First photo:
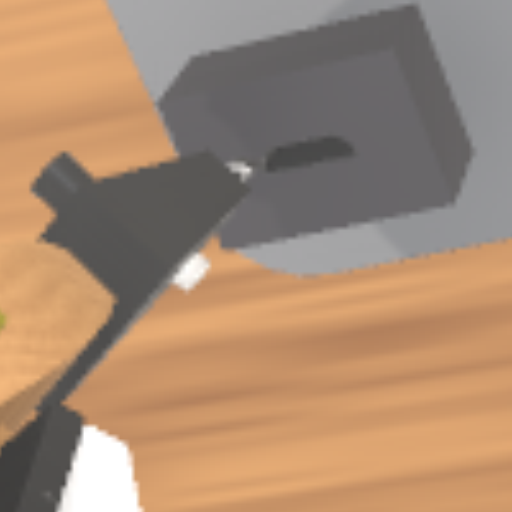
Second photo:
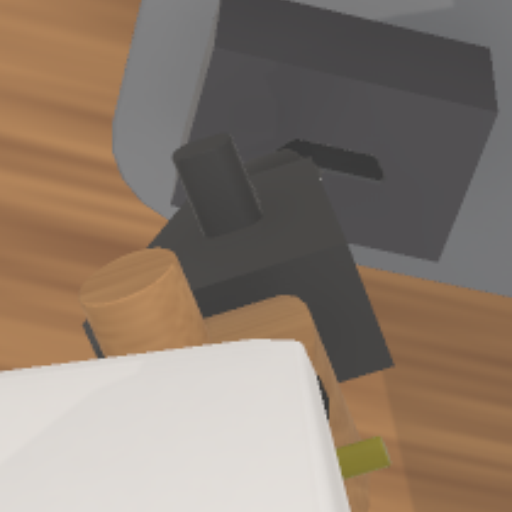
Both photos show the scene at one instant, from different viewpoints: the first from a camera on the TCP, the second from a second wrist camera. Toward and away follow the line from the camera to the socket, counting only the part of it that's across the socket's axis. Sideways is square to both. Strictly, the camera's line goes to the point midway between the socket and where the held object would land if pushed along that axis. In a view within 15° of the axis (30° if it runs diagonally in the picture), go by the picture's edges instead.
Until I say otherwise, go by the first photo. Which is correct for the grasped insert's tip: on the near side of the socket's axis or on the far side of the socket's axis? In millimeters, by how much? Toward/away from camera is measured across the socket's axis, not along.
Far side, 3.5 mm

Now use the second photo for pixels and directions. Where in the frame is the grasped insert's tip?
(269, 159)

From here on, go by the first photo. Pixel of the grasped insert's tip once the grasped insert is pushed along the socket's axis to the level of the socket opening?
(252, 162)

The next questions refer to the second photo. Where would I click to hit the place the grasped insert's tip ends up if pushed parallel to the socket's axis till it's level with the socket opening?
(270, 143)

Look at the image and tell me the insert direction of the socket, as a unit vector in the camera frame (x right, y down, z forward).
[-0.01, -0.53, 0.85]

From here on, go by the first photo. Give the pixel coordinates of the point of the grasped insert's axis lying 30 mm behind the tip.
(45, 318)

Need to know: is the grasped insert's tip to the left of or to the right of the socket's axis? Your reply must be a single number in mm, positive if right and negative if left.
-3.6

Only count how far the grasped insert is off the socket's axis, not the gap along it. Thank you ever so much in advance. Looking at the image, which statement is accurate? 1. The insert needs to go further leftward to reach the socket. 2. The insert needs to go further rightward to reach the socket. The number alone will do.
2

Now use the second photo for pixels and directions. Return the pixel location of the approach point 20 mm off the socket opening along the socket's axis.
(326, 339)

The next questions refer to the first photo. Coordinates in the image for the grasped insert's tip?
(245, 174)

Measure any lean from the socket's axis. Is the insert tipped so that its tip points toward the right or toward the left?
Its tip points toward the right.

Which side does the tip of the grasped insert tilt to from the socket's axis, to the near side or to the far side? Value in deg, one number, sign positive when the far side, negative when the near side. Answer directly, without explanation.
6

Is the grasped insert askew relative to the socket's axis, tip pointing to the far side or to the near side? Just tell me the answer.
Far side

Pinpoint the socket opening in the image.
(305, 154)

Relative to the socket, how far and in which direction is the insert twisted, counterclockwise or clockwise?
It's twisted 35° counterclockwise.

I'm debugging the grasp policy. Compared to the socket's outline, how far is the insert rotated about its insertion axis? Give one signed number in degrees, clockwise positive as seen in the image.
-35°

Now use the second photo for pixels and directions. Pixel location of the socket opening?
(331, 159)

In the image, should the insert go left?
No
